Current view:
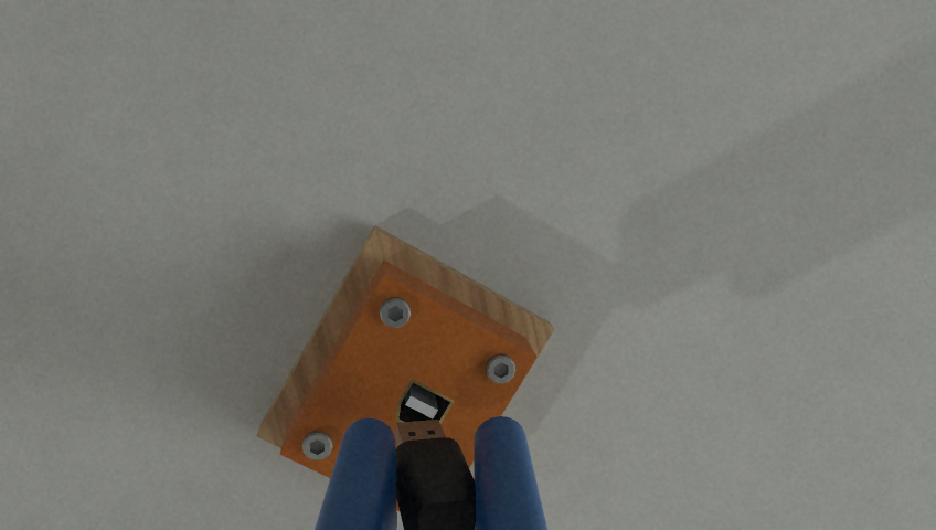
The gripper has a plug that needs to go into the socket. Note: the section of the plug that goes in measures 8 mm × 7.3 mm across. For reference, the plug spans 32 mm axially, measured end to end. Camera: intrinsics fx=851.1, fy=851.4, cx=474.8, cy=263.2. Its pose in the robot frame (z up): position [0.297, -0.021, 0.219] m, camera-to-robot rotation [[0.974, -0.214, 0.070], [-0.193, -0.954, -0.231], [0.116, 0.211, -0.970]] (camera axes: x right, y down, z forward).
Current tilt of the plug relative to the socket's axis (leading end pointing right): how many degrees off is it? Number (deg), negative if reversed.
-4.8
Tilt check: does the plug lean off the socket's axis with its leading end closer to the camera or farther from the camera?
Closer
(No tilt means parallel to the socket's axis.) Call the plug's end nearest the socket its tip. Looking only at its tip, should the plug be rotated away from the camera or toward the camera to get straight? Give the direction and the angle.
Away from the camera, 2.0°
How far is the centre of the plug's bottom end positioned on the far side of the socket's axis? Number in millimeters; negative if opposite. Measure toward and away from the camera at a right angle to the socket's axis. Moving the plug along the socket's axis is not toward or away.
+2
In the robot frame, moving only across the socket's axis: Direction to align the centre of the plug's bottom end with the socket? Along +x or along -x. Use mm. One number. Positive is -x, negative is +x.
-2
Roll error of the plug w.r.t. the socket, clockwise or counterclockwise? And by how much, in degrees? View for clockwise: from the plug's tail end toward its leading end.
Counterclockwise, 30.6°
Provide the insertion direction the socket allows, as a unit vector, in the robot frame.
[0.00, 0.00, -1.00]
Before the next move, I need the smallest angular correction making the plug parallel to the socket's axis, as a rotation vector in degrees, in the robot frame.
[-2, -5, 0]
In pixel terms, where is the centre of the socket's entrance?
[422, 409]
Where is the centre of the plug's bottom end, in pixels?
[417, 438]
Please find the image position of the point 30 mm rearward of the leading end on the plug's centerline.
[443, 519]
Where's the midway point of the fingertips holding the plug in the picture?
[435, 480]
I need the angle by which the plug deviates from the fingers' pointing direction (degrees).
10.2°
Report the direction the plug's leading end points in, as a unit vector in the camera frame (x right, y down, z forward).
[-0.20, -0.23, 0.95]
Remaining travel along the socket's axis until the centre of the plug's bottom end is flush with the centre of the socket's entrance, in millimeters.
9 mm
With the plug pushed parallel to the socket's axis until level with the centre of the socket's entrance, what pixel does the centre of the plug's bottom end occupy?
[415, 420]
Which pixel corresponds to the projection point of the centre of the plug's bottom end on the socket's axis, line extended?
[424, 426]
